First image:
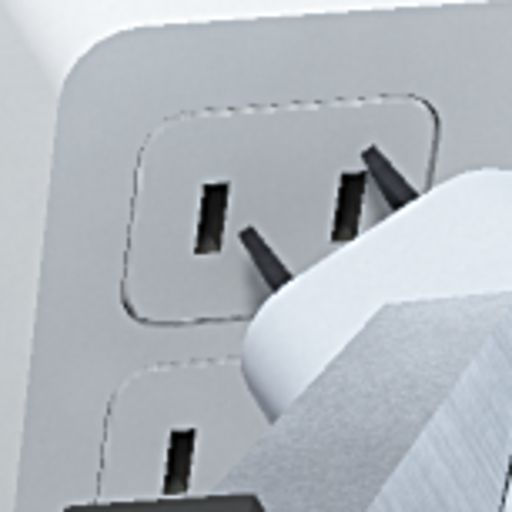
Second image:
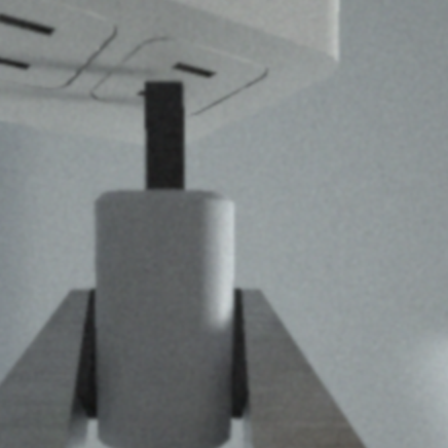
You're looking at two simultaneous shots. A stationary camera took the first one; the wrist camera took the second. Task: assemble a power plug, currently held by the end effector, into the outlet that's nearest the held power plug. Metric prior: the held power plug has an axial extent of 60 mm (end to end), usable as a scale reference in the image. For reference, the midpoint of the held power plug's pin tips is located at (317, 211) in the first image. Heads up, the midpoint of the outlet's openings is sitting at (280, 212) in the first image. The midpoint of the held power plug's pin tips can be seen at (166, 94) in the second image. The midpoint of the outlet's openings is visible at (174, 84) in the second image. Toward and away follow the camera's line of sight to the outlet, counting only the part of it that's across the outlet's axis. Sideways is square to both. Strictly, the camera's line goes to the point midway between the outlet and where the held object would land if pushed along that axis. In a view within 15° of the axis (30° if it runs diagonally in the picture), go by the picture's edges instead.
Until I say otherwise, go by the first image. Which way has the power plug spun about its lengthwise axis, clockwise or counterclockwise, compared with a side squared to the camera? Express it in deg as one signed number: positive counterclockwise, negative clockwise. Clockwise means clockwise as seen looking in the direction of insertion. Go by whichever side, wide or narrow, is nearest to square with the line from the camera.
-8
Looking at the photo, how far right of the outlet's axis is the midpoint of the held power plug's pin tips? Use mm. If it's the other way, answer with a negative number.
+3
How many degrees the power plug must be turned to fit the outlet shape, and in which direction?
32° clockwise
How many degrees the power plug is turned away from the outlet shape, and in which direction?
32° counterclockwise
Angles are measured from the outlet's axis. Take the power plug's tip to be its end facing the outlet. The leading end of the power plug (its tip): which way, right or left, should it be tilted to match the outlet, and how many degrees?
Right, 4°
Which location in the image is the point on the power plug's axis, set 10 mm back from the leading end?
(366, 269)
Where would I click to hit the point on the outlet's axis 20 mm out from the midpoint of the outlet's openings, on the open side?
(365, 339)
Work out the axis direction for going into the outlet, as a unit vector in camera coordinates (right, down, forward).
[-0.21, -0.50, 0.84]
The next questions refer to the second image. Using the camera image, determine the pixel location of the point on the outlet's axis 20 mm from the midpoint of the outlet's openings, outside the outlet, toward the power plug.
(174, 203)
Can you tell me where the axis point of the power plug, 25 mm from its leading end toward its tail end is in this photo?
(166, 238)
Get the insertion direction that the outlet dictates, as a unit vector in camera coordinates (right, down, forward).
[0.00, -1.00, -0.04]
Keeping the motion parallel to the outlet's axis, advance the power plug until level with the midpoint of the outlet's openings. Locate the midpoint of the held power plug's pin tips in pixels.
(166, 90)
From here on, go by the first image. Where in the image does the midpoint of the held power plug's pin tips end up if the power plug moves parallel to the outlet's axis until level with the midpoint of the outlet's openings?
(315, 208)
